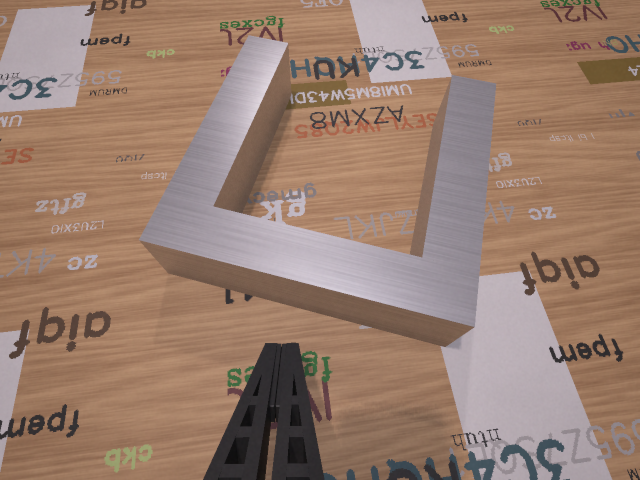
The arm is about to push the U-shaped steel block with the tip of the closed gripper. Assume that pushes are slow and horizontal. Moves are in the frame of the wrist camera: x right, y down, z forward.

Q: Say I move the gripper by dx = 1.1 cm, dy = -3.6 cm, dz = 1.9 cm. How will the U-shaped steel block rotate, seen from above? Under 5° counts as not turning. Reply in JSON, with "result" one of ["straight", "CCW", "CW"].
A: {"result": "straight"}

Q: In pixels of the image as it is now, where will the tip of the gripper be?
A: (317, 239)

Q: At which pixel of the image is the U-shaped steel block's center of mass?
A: (330, 197)
